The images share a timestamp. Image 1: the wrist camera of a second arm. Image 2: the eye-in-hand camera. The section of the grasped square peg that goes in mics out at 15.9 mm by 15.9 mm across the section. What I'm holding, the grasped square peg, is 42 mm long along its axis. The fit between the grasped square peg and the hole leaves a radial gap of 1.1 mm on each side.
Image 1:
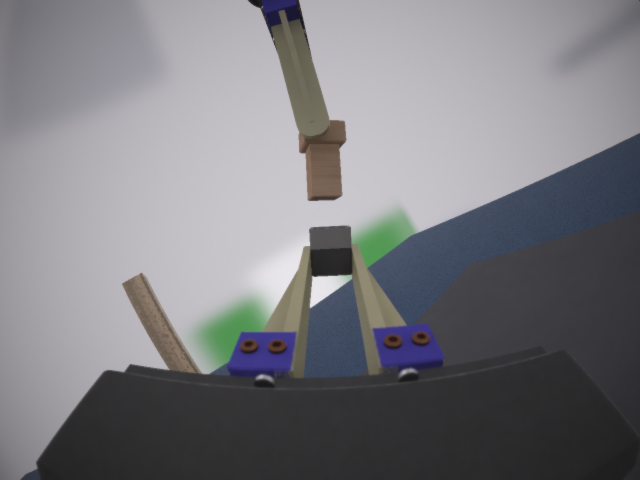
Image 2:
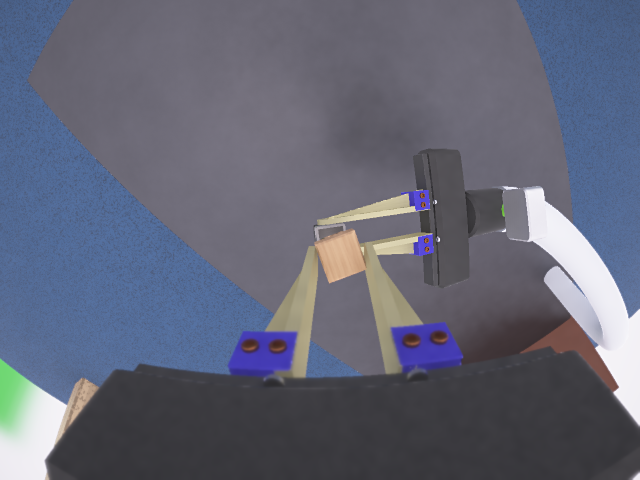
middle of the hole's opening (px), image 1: x=329, y=227
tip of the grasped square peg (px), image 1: x=324, y=198
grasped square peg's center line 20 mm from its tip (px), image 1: x=322, y=163
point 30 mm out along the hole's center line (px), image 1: x=326, y=172
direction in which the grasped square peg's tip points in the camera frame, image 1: [0.05, 1.00, 0.01]
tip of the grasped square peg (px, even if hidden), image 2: x=335, y=245
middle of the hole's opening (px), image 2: x=332, y=240
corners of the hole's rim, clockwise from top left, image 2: x=318, y=229, x=342, y=225, x=345, y=250, x=321, y=254
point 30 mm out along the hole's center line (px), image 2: x=339, y=245
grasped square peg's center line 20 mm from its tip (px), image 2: x=338, y=250
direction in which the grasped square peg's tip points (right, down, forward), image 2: [-0.03, -0.12, 0.99]
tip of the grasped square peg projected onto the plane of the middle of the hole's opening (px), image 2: x=332, y=243
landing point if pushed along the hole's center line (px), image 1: x=325, y=227
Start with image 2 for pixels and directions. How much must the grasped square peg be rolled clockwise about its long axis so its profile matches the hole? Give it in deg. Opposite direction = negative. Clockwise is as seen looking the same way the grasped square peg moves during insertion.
13
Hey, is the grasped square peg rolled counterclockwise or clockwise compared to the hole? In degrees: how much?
13° counterclockwise
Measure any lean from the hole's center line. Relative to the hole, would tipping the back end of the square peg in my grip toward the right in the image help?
Yes
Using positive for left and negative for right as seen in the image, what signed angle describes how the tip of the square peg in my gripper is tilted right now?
-5°
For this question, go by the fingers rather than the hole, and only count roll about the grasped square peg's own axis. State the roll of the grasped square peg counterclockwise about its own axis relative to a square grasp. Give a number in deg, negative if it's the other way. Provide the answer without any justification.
17
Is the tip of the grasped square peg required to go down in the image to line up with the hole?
no
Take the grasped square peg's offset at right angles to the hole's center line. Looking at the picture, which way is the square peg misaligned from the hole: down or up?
Down
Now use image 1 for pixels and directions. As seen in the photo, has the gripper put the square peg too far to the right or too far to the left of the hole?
It has put it too far to the left.
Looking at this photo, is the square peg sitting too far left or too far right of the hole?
It's sitting too far left.
